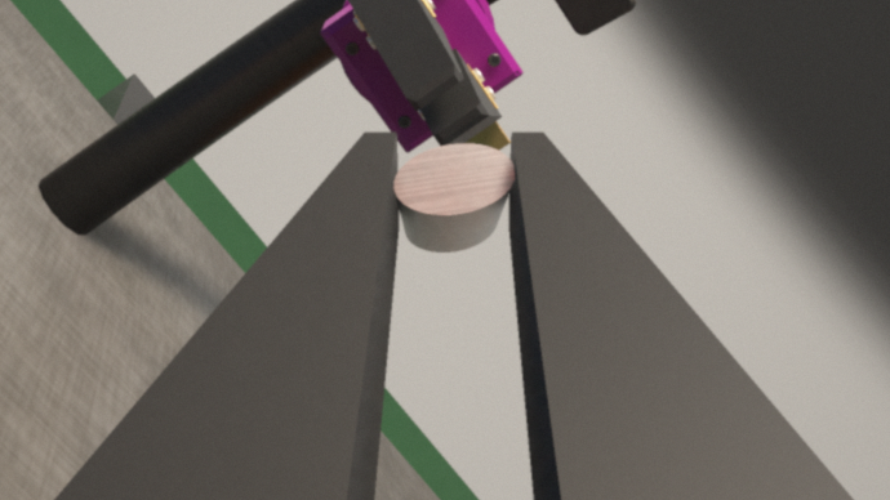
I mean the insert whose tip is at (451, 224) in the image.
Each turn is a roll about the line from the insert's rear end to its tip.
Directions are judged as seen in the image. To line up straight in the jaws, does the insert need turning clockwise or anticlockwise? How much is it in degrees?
clockwise, 9.2°

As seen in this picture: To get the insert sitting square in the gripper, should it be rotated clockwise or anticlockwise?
clockwise
